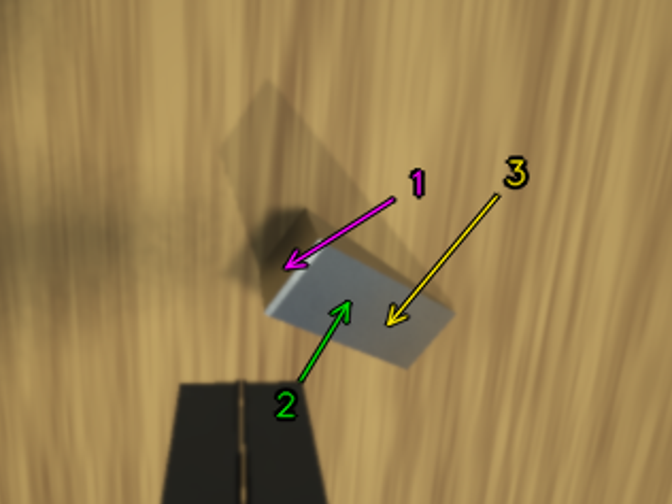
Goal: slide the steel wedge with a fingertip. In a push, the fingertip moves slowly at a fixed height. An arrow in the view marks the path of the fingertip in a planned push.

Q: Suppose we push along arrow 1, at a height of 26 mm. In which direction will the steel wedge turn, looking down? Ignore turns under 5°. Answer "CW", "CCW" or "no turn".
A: CCW
